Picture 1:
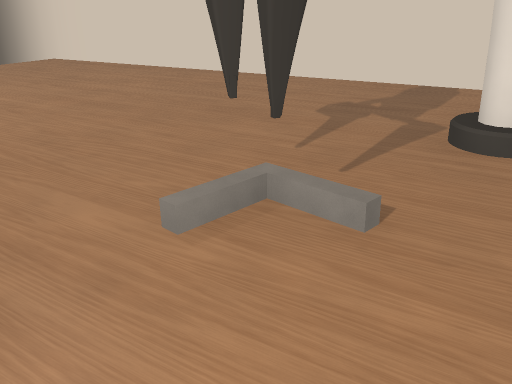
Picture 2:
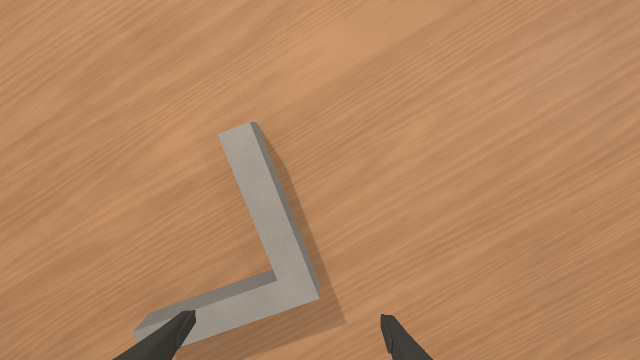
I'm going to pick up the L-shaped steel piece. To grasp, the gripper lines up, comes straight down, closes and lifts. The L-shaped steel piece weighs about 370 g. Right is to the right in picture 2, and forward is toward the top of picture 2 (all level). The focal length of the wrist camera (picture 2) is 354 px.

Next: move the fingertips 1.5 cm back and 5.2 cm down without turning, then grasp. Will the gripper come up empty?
Yes.

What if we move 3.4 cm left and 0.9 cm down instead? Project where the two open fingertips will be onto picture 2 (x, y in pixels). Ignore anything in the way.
(114, 303) and (286, 307)

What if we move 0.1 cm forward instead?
(195, 312) and (380, 316)

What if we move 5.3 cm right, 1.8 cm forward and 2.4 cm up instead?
(351, 302) and (584, 307)

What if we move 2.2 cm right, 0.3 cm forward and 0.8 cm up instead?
(252, 321) and (448, 325)

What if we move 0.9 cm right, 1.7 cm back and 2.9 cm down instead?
(240, 316) and (387, 320)

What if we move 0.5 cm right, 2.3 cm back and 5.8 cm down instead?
(246, 298) and (370, 301)
